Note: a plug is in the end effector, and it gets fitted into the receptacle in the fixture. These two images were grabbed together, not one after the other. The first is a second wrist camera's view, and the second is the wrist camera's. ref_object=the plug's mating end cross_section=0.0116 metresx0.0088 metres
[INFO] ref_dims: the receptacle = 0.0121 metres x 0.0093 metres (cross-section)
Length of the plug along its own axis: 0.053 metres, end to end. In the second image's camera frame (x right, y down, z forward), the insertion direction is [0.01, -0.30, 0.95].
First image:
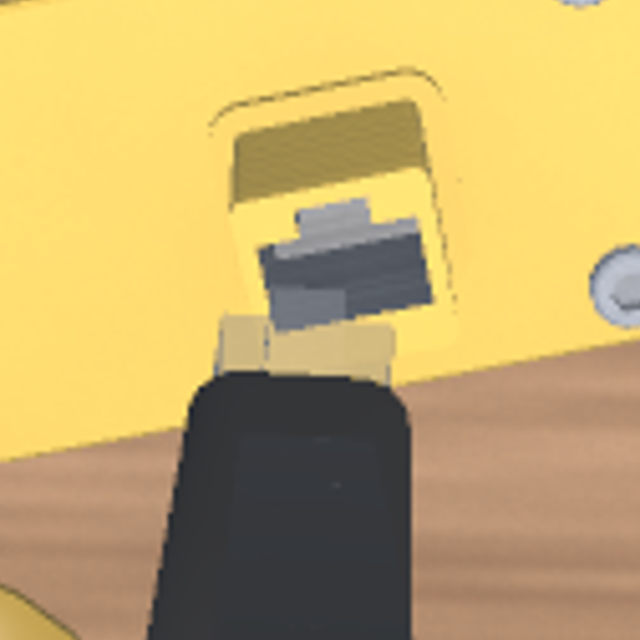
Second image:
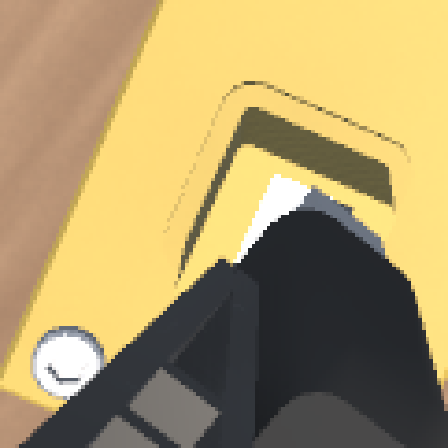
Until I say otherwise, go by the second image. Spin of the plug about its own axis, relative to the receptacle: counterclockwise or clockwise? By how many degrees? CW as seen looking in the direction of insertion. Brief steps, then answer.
Across its tip, its midline runs from (254, 234) to (344, 304)
Matched to the receptacle, that would run from (247, 246) to (352, 291)
So it's rolled about 15° clockwise
=> clockwise, 15°

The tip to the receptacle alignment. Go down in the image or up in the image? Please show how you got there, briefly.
Tip at (299, 269), receptacle at (284, 255)
Gap along the axis ≈ 14.3 mm
Pushed straight in, it lands at (300, 223)
Its miss has a component of 32.6 px up in the image
Scale that way ≈ 11.72 px/mm
Offset = 32.6 / 11.72 = 2.8 mm
=> down

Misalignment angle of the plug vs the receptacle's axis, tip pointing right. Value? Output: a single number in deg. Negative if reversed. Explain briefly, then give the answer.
Tip at (299, 269)
30 mm back along its center line: (307, 378)
If it were straight, that would be at (297, 395)
The difference has a component of 9.9 px right
At about 15.79 px/mm, that's 9.9 / 15.79 = 0.6 mm
Its tail end leans asin(0.6 / 30) = 1° that way, so its tip points left
=> -1

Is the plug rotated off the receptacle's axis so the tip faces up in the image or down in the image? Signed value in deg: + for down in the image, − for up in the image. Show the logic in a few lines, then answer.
Tip at (299, 269)
30 mm back along its center line: (307, 378)
If it were straight, that would be at (297, 395)
The difference has a component of 16.7 px up in the image
At about 14.98 px/mm, that's 16.7 / 14.98 = 1.1 mm
Its tail end leans asin(1.1 / 30) = 2° that way, so its tip points down in the image
=> +2
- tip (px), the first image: (305, 361)
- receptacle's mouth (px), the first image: (345, 275)
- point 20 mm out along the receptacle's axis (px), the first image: (351, 388)
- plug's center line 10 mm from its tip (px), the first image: (300, 424)
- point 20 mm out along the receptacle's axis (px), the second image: (281, 325)
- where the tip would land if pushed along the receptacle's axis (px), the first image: (304, 282)
